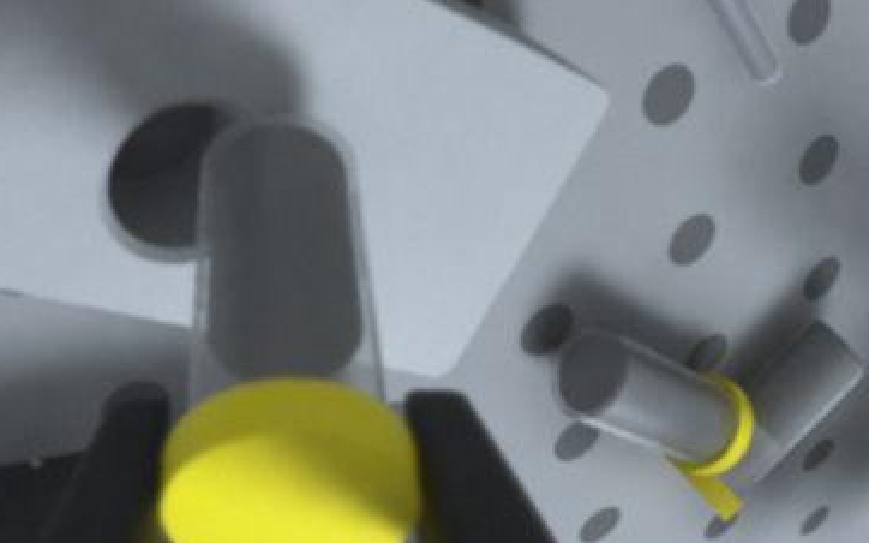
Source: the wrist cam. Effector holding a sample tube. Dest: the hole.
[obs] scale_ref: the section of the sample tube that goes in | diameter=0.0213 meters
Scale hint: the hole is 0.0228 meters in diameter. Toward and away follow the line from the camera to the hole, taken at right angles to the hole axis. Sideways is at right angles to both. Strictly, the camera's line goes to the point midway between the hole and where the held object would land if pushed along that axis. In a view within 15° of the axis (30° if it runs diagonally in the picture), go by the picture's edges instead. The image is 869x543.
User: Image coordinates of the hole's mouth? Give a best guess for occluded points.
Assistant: (189, 183)
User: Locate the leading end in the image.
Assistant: (279, 171)
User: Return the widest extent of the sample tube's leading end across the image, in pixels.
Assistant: 140
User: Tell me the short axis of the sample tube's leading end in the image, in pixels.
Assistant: 112
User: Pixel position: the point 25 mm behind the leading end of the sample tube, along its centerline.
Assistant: (283, 296)
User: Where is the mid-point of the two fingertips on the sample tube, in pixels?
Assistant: (287, 405)
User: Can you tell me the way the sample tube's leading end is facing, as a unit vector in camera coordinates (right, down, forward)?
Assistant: [-0.03, -0.76, 0.65]
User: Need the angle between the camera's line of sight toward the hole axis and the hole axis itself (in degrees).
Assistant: 32
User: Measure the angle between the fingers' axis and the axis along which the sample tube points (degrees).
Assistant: 0
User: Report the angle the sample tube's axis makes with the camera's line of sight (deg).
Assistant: 36
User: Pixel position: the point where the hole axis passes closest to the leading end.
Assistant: (203, 205)
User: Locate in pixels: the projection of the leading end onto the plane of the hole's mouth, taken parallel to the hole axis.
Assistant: (262, 151)
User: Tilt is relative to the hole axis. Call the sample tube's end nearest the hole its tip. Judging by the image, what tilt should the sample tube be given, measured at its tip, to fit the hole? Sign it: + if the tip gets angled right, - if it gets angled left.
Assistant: -21°
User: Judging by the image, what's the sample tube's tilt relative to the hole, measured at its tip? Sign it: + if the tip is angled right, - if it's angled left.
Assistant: 21°
